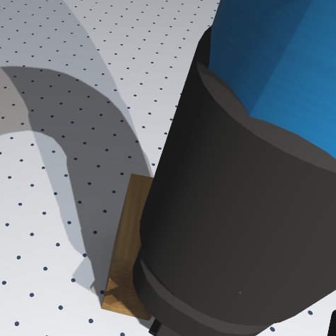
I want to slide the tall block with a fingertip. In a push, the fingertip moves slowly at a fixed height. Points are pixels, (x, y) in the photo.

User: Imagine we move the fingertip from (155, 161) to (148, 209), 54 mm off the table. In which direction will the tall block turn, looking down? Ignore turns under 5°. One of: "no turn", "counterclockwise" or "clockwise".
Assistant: no turn
